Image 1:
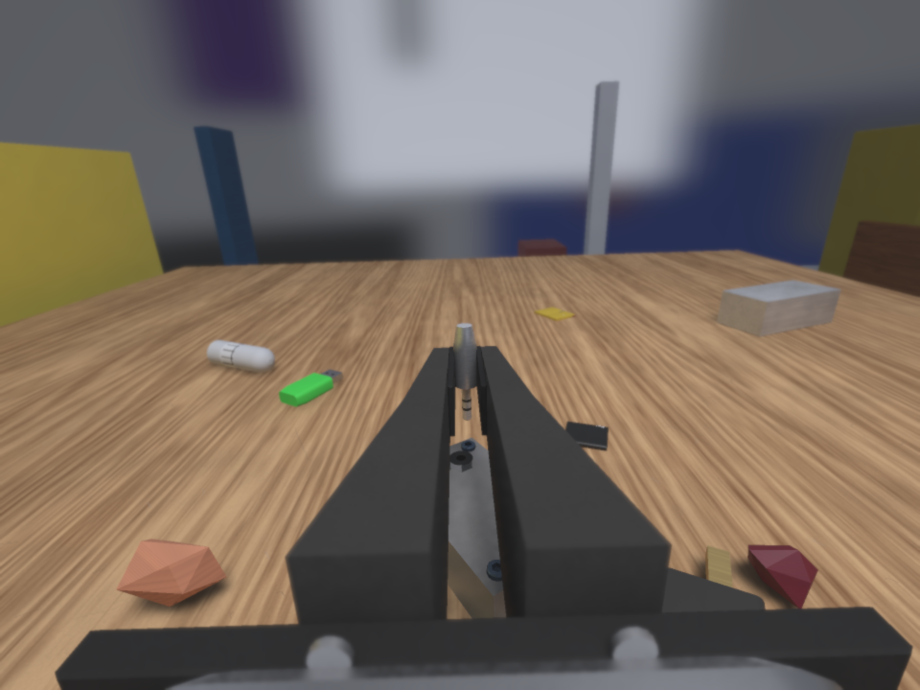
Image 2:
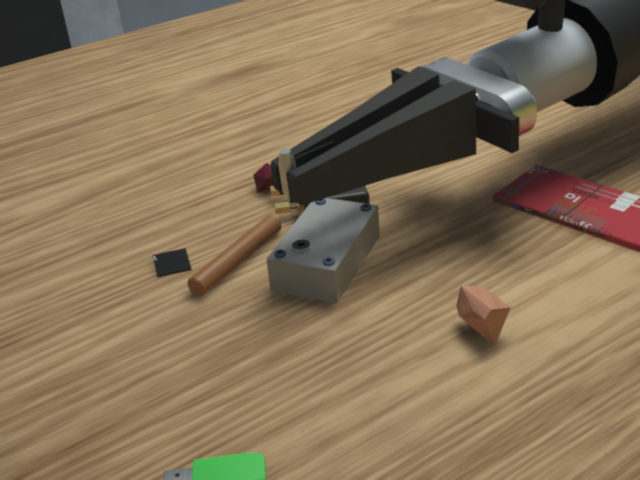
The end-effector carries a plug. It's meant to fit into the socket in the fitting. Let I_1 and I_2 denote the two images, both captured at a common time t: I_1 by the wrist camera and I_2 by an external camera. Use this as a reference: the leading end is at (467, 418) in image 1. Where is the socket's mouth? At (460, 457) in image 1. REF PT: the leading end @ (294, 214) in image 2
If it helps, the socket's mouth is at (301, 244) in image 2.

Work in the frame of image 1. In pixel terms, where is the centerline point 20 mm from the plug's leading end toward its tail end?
(465, 369)
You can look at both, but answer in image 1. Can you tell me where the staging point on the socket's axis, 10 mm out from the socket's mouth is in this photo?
(460, 436)
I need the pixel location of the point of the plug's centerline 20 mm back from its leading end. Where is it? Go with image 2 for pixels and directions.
(289, 180)
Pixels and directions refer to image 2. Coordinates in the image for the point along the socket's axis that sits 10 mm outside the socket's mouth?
(299, 228)
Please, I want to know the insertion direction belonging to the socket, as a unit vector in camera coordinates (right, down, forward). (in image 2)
[0.07, 0.84, 0.54]
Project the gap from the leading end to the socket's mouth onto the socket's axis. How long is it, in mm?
17.2 mm
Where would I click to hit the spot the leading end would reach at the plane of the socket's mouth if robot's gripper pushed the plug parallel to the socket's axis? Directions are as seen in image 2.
(297, 242)
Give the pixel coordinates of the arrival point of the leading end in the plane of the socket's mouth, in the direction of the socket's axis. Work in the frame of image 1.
(468, 457)
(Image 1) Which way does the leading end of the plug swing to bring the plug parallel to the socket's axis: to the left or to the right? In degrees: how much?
0°
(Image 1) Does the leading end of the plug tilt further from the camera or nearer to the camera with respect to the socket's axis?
nearer
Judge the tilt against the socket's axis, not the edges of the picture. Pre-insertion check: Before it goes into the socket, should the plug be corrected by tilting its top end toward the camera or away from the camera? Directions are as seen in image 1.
Its top end should be tilted 3° toward the camera.
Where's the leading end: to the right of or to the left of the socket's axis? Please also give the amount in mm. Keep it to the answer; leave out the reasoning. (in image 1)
2.9 mm right
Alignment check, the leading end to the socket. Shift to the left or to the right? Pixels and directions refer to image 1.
left
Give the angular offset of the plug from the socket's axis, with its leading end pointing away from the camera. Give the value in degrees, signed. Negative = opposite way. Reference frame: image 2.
+2
